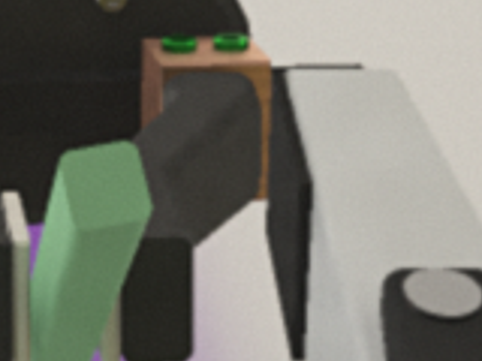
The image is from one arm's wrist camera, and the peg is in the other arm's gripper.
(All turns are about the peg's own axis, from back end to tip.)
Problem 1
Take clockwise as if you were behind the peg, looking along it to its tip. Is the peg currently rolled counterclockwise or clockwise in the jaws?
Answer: clockwise
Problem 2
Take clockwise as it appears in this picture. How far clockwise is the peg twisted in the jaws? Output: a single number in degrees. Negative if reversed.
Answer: -8.9
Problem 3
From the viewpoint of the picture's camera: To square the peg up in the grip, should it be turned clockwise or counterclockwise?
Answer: clockwise
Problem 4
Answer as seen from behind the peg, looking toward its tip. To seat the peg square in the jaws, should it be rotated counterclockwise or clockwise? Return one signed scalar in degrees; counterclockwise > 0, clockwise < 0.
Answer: +8.9
